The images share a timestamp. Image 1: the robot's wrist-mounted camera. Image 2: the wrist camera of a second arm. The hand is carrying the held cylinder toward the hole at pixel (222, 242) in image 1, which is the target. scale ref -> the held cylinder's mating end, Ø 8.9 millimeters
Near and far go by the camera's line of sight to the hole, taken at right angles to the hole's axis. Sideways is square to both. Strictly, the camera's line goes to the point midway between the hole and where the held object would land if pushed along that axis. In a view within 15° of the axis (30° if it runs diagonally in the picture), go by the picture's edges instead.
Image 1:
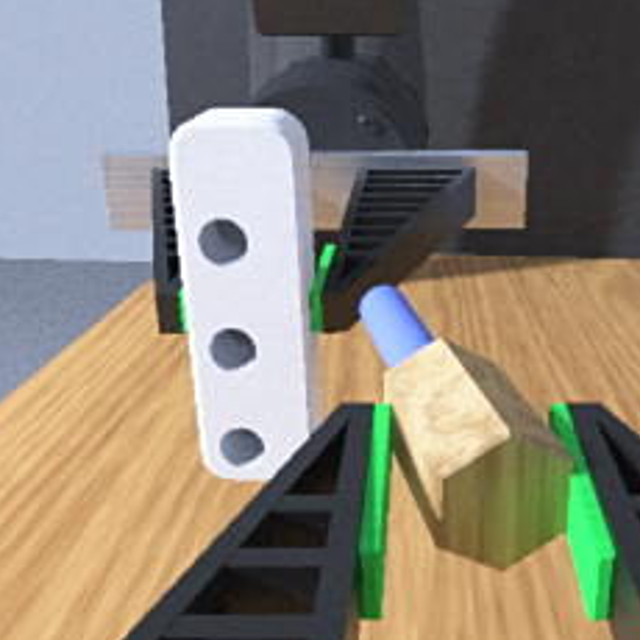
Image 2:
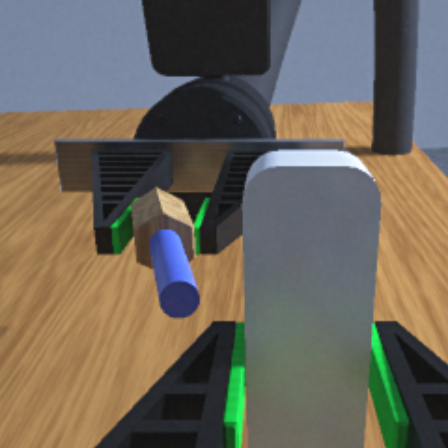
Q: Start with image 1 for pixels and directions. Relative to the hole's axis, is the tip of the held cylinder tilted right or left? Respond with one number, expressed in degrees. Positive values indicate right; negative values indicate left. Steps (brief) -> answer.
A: Tip at [384, 308]
50 mm back along its center line: [455, 422]
If it were straight, that would be at [369, 427]
The difference has a component of 76.7 px right
At about 7.18 px/mm, that's 76.7 / 7.18 = 10.7 mm
Its rear end leans asin(10.7 / 50) = 12° that way, so its tip points left
Answer: -12
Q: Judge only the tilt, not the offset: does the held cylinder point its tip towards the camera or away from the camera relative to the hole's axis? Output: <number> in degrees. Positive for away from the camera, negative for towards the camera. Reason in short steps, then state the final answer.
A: Tip at [384, 308]
50 mm back along its center line: [455, 422]
If it were straight, that would be at [369, 427]
The difference has a component of 32.8 px towards the camera
At about 6.66 px/mm, that's 32.8 / 6.66 = 4.9 mm
Its rear end leans asin(4.9 / 50) = 6° that way, so its tip points away from the camera
Answer: 6
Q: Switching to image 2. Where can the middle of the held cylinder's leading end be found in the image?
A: [179, 300]
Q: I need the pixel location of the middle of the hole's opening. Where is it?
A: [320, 260]
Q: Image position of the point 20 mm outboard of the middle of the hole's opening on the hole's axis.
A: [314, 232]
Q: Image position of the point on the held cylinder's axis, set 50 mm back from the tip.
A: [163, 235]
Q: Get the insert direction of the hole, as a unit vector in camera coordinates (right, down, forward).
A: [0.00, 0.40, -0.92]
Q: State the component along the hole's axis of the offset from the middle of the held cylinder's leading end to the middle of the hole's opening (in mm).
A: 5.8 mm
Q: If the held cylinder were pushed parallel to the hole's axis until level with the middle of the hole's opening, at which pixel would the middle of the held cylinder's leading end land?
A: [175, 310]
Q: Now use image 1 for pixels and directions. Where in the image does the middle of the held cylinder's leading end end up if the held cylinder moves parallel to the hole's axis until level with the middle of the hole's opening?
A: [385, 298]
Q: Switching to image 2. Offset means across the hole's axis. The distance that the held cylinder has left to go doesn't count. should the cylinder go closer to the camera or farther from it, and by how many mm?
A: closer to the camera, 14.7 mm
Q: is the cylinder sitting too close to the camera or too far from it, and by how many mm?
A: too far from the camera, 14.7 mm
